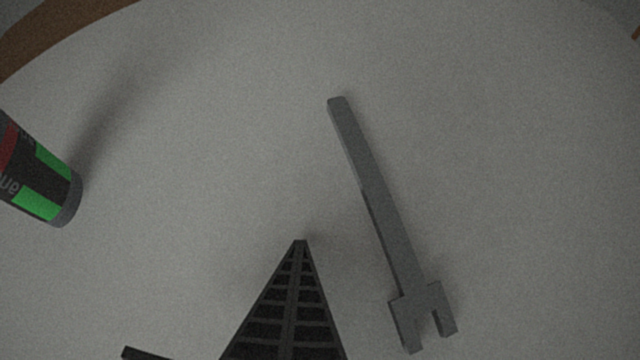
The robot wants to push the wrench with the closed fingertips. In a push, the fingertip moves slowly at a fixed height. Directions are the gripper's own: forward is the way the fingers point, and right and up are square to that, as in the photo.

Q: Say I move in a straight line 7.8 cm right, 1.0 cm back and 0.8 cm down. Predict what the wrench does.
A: It slides, and turns counterclockwise by about 20° (seen from above).

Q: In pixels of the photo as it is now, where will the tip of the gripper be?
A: (445, 267)

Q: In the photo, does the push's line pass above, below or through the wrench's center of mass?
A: Below it

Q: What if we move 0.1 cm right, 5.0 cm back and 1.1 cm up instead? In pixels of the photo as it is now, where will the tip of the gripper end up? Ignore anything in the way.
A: (292, 312)

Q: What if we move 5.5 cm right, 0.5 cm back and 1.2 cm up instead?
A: (410, 233)
